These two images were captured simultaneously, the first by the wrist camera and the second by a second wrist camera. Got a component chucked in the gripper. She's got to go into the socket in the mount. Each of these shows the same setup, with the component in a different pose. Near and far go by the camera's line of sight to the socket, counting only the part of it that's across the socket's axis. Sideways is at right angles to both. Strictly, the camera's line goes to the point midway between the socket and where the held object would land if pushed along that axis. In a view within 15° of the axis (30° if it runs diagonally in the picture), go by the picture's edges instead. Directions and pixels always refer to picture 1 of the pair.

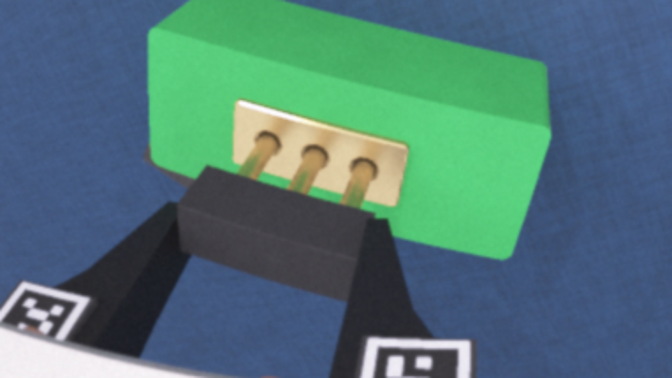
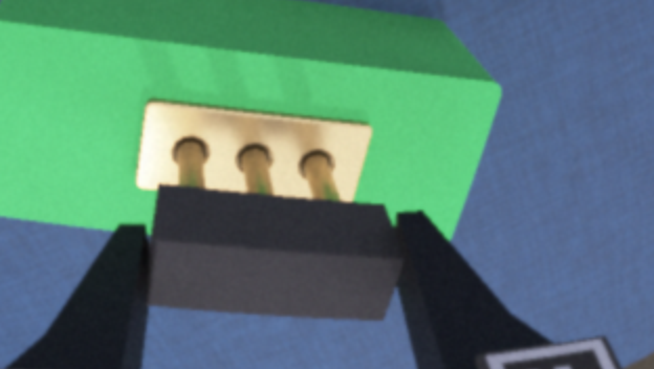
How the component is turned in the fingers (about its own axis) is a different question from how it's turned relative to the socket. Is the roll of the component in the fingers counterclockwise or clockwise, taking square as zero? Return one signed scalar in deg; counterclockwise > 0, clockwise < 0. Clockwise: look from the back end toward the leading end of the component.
-12
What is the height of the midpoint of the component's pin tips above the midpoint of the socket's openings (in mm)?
0.2 mm

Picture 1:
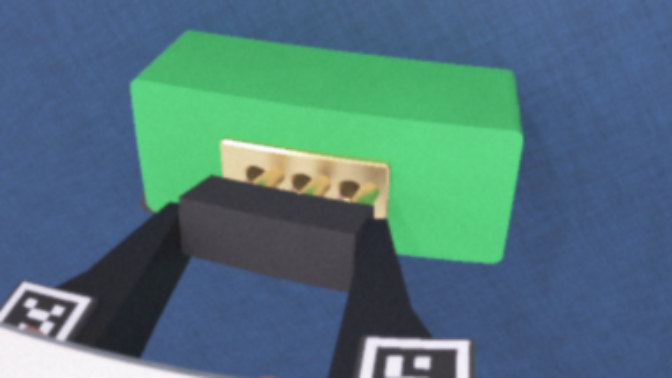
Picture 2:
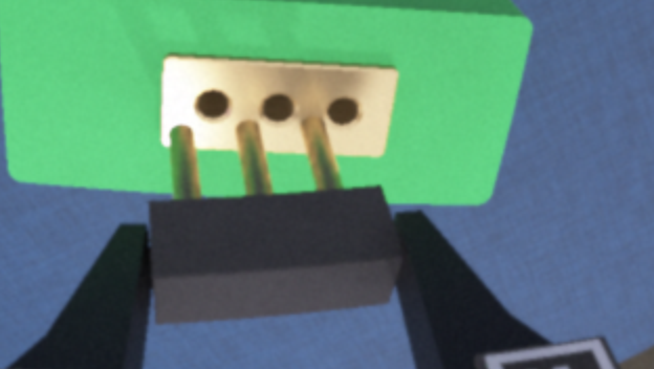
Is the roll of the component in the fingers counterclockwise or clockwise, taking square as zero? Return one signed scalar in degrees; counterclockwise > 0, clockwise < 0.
-5
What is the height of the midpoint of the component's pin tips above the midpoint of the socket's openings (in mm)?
2.2 mm

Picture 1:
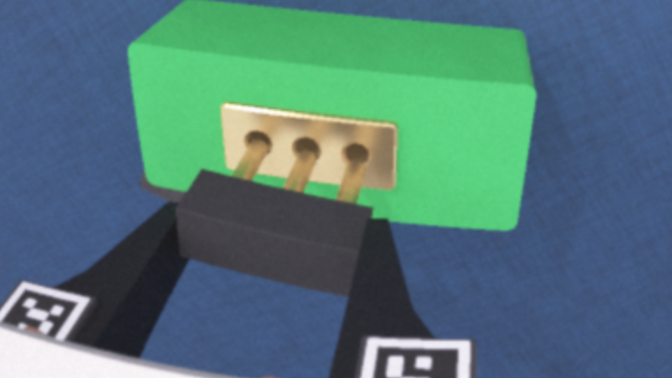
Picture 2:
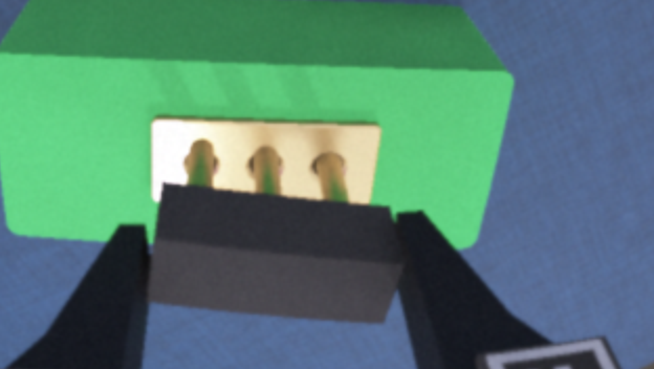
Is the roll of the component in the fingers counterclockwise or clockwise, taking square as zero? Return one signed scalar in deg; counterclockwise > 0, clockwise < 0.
-11
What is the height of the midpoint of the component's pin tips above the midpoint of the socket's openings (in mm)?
0.2 mm

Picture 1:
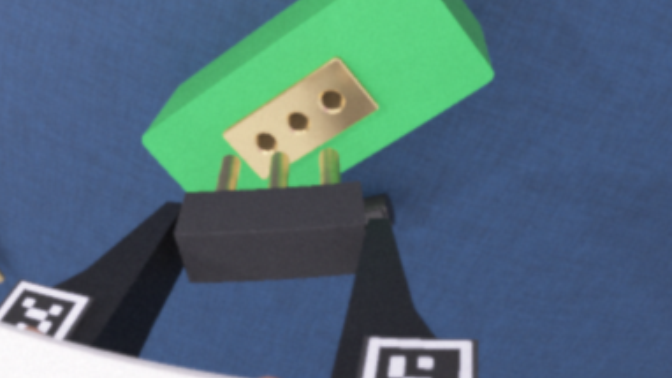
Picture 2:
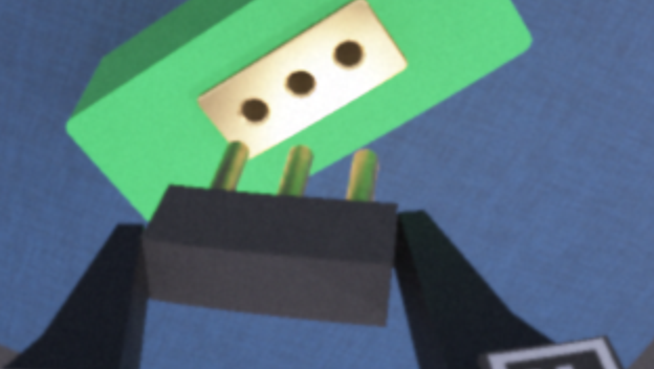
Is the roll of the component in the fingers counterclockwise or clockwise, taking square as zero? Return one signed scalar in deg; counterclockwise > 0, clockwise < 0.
0
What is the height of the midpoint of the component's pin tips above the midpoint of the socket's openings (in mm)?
23.2 mm

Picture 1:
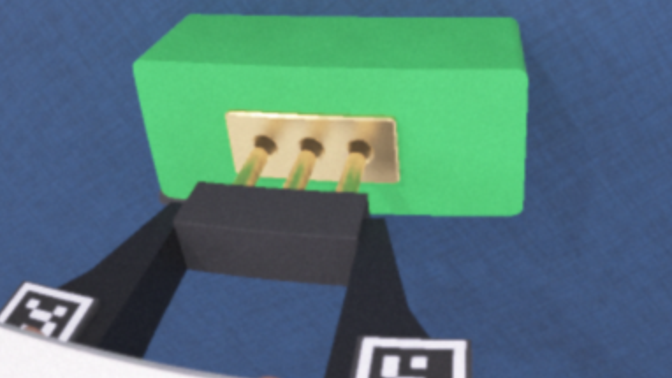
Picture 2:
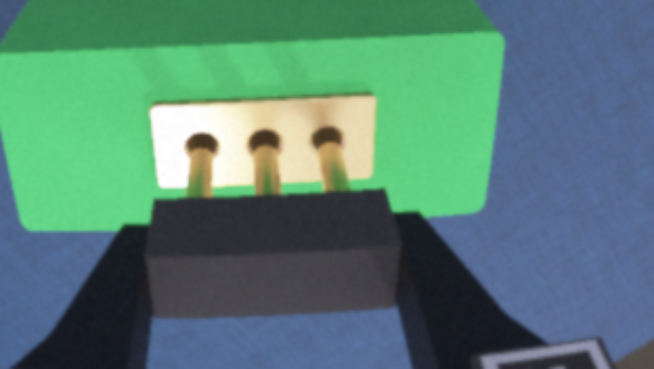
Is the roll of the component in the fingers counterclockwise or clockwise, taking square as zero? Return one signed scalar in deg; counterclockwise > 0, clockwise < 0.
0
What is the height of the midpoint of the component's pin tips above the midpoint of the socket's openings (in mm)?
4.1 mm
